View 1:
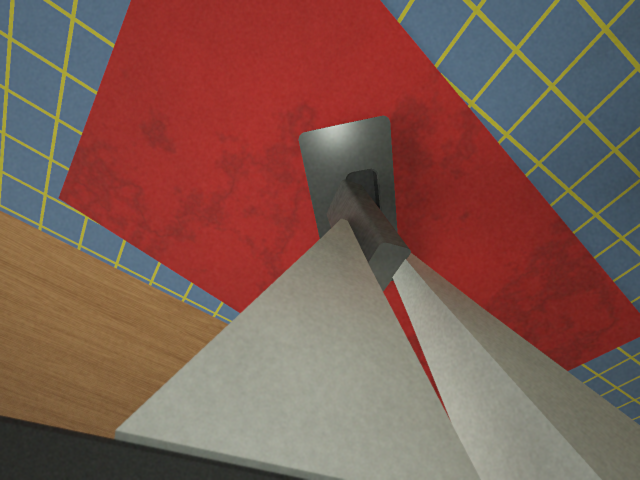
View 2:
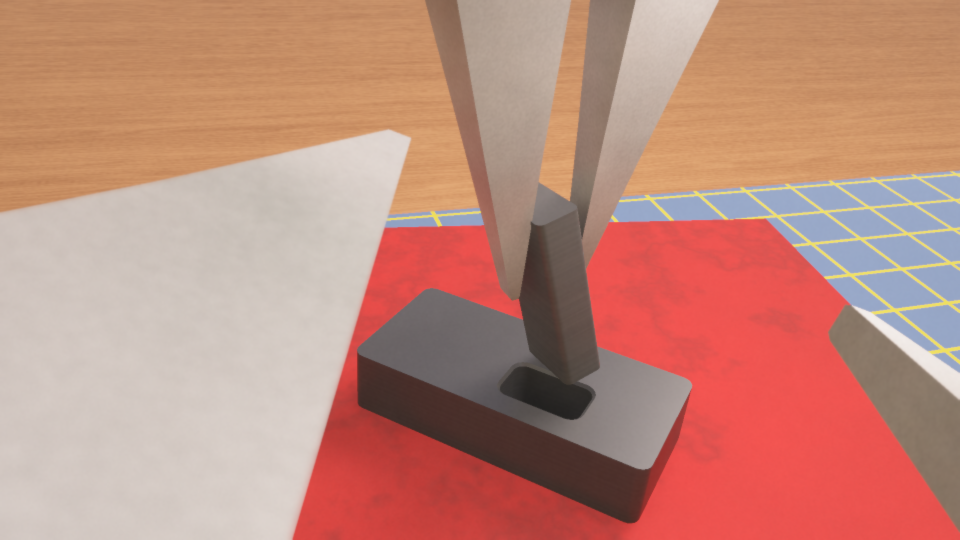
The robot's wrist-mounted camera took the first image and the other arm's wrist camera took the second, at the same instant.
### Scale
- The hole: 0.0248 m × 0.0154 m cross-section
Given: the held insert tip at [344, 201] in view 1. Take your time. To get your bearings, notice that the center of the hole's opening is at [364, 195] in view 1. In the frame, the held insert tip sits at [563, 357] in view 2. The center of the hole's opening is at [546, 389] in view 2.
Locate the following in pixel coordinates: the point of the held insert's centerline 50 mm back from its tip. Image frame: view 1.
[377, 264]
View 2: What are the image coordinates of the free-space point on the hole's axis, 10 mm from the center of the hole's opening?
[550, 362]
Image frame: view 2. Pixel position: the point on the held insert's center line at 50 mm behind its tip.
[538, 212]
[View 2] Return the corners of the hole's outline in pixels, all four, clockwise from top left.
[519, 361], [596, 390], [576, 421], [495, 389]
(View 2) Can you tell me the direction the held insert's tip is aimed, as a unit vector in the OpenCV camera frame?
[0.19, 0.81, 0.55]
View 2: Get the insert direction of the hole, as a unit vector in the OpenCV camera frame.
[-0.07, 0.85, 0.52]
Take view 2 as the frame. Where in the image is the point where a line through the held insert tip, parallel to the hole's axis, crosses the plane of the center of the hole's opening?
[561, 370]
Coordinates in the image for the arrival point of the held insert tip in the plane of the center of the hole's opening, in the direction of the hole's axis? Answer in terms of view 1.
[343, 198]
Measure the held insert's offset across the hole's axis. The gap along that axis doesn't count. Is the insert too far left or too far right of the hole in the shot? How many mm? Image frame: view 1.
Left, 10 mm
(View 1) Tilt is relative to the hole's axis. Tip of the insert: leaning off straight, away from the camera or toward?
Toward
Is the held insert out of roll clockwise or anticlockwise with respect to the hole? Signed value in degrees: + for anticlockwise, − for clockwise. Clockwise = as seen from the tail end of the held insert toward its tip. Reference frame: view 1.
-32
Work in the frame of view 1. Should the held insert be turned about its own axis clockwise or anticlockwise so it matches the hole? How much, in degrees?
anticlockwise, 32 degrees
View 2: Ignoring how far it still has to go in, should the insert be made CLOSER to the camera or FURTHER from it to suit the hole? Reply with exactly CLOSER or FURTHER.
CLOSER
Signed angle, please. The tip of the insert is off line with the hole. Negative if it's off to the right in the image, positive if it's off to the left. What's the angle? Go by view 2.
-14°
